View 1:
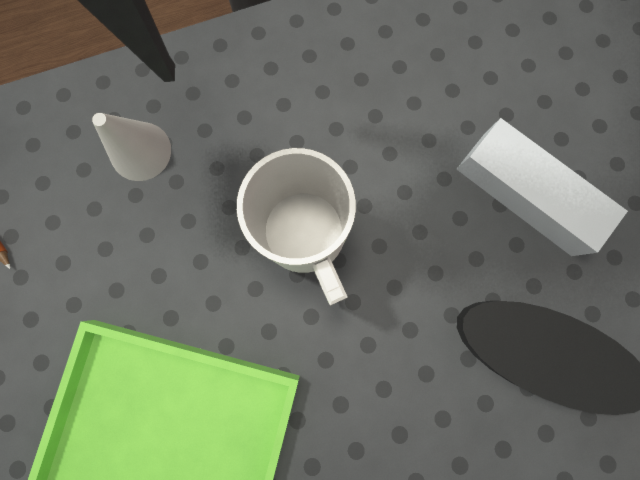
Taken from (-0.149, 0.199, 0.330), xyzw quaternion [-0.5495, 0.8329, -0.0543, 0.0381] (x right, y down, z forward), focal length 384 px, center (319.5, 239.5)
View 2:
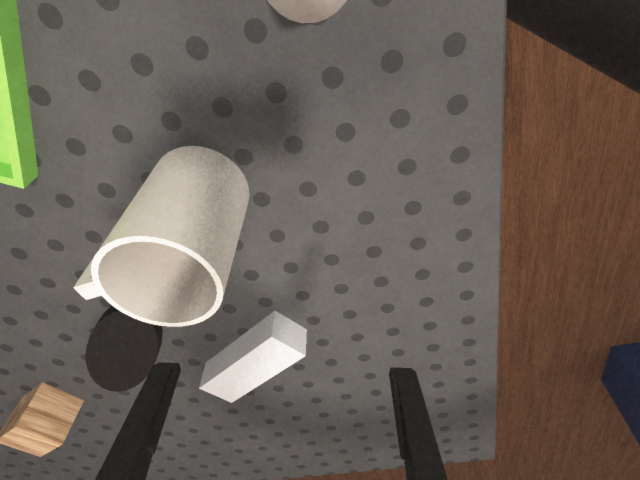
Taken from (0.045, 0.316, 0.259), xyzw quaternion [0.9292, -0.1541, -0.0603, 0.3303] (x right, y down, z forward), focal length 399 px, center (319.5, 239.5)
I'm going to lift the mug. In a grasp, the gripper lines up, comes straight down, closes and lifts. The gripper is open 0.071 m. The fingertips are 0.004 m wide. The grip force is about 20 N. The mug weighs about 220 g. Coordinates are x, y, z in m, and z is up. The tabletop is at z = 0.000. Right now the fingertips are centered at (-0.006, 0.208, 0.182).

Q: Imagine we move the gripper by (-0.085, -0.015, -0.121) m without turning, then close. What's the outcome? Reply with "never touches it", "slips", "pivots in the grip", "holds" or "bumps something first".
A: bumps something first
